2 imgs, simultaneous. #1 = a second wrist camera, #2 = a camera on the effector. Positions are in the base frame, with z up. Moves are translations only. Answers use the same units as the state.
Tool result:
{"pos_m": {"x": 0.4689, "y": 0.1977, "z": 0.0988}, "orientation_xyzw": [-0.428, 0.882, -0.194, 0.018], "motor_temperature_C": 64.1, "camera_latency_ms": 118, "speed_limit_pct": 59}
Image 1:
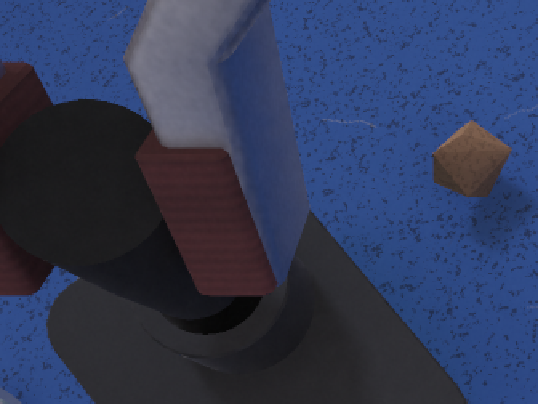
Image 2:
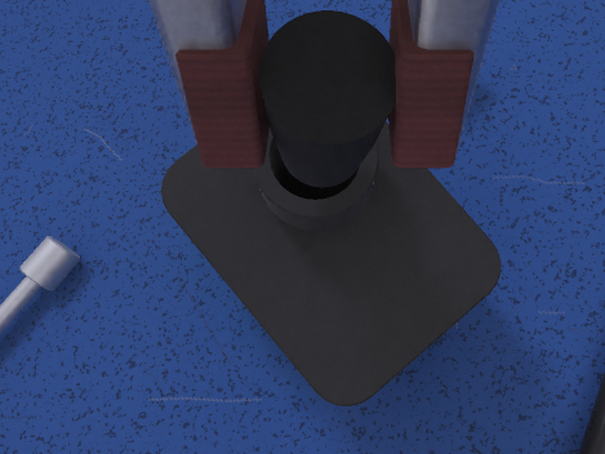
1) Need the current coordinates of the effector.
{"x": 0.4689, "y": 0.1977, "z": 0.0988}
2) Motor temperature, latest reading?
64.1 C
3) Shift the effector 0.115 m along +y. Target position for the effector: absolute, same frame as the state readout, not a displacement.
{"x": 0.4689, "y": 0.3127, "z": 0.0988}
